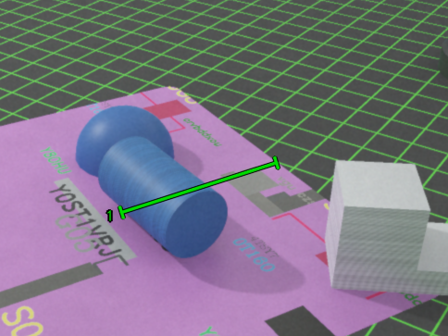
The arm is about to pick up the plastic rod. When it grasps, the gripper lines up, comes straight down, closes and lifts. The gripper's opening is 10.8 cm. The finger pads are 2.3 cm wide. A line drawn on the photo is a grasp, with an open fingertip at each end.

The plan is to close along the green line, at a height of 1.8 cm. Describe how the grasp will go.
It's held firmly, and lifts cleanly.
